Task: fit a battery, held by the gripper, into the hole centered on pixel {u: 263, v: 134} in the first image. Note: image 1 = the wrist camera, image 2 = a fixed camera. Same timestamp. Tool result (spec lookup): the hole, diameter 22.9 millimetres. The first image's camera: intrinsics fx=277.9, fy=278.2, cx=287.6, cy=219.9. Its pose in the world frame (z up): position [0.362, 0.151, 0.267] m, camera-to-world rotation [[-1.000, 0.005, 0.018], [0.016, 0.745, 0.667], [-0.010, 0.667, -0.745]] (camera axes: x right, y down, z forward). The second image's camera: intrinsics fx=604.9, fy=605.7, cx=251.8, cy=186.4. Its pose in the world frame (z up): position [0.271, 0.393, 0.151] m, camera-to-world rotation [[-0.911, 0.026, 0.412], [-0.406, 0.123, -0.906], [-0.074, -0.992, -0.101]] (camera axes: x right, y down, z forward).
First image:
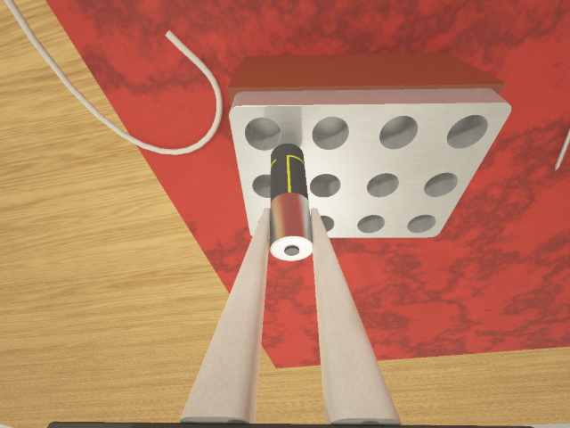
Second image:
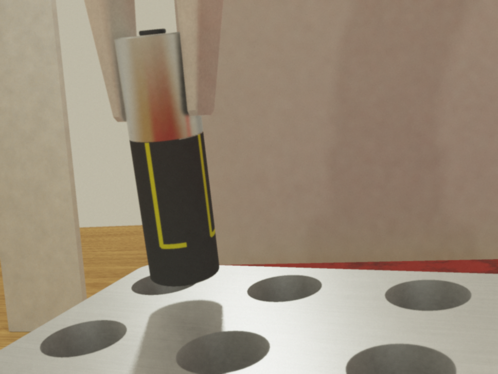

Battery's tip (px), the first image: (287, 157)
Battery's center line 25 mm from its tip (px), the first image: (288, 184)
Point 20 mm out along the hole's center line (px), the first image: (260, 152)
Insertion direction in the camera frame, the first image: [0.01, -0.73, 0.68]
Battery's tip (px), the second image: (185, 272)
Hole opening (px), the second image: (166, 282)
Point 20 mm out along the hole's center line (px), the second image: (157, 223)
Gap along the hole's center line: 8 mm
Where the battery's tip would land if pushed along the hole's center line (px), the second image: (188, 297)
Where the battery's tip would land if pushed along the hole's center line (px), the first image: (287, 150)
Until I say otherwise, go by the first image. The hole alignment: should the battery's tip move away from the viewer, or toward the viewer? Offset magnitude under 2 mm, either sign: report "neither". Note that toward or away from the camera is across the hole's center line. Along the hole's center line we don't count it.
Toward
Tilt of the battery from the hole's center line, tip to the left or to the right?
Left
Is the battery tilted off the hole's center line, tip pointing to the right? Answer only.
No
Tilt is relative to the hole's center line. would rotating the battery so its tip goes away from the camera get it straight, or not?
yes
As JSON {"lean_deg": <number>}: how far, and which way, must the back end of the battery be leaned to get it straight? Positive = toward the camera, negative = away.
{"lean_deg": 3}
